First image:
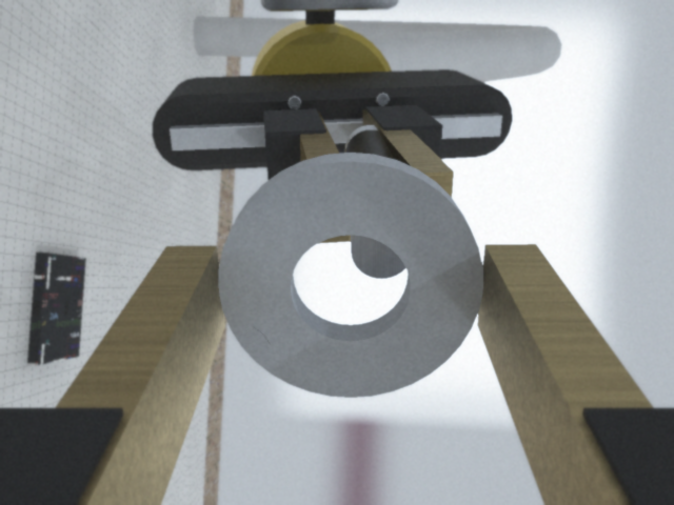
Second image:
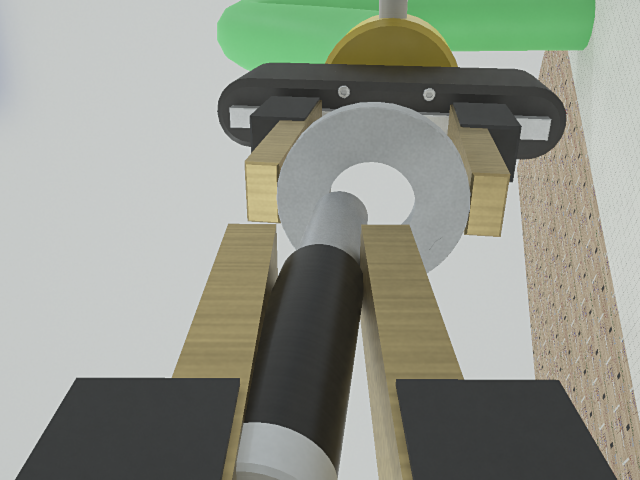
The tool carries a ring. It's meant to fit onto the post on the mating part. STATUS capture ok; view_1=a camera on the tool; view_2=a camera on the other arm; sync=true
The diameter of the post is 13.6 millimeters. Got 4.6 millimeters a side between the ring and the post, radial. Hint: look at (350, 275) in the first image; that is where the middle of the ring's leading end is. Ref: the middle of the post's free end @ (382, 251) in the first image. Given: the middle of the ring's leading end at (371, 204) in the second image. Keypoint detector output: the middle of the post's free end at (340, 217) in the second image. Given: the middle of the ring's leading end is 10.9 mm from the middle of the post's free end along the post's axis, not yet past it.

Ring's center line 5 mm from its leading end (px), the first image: (350, 286)
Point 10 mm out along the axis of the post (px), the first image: (384, 271)
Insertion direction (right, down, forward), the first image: [0.02, -0.41, 0.91]
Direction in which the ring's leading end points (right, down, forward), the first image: [0.02, -0.41, 0.91]
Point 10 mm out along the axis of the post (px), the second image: (344, 202)
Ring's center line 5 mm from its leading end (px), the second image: (372, 197)
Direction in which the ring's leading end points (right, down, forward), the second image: [-0.14, 0.42, -0.90]
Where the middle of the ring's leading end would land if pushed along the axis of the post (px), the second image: (368, 220)
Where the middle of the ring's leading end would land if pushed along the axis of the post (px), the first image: (350, 252)

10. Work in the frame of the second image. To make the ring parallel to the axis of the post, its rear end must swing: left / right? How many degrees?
0°

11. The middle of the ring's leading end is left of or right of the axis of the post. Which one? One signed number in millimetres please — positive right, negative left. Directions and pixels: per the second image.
+7

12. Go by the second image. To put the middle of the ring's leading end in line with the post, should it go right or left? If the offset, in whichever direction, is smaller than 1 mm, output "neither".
Left
